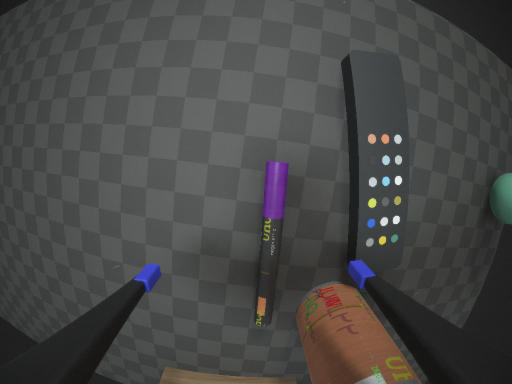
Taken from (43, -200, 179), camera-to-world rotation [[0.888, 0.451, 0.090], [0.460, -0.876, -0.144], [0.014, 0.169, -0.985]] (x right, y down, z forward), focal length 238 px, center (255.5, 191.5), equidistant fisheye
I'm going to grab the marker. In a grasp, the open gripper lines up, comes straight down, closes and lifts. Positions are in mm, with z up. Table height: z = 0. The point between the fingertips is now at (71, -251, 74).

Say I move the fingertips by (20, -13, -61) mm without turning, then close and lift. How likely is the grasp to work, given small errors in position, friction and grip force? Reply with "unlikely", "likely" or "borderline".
borderline

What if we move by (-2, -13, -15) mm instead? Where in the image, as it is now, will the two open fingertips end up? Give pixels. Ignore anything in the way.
(160, 272) and (324, 271)

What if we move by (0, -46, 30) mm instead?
(121, 356) and (312, 367)
